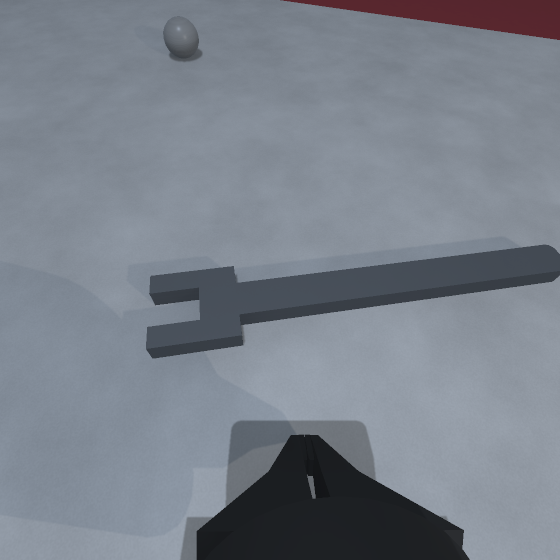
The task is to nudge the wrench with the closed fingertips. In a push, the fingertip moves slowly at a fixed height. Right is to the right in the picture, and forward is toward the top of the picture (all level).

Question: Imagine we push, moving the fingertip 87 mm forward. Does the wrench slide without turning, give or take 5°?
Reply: No.
